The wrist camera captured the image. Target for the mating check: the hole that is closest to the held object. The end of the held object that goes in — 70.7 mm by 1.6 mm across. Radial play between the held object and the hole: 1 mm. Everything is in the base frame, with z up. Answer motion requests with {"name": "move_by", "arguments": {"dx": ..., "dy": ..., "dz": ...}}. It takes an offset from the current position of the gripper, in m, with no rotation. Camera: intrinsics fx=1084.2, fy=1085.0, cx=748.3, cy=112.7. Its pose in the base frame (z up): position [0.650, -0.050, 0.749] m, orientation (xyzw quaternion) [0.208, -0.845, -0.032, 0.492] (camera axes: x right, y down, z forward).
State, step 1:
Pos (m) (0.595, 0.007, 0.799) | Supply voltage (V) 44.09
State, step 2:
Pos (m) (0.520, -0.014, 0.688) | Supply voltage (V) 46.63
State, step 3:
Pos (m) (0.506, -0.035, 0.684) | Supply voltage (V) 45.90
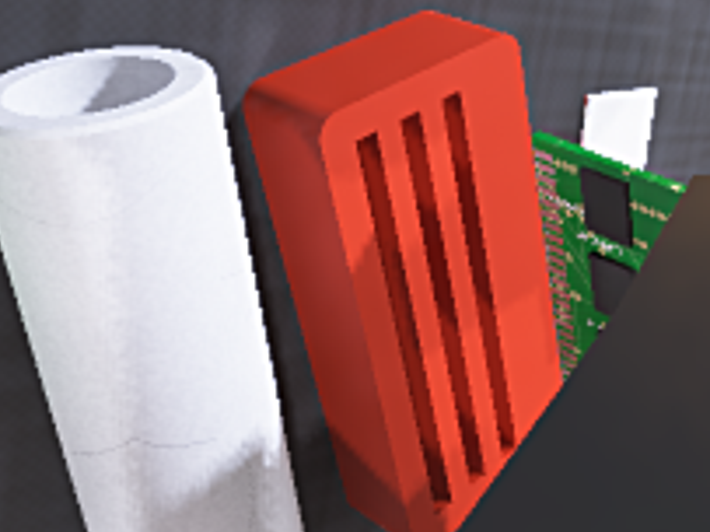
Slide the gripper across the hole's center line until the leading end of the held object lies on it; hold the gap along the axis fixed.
{"name": "move_by", "arguments": {"dx": 0.000, "dy": 0.000, "dz": 0.000}}
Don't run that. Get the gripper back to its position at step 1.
{"name": "move_by", "arguments": {"dx": 0.089, "dy": 0.042, "dz": 0.115}}
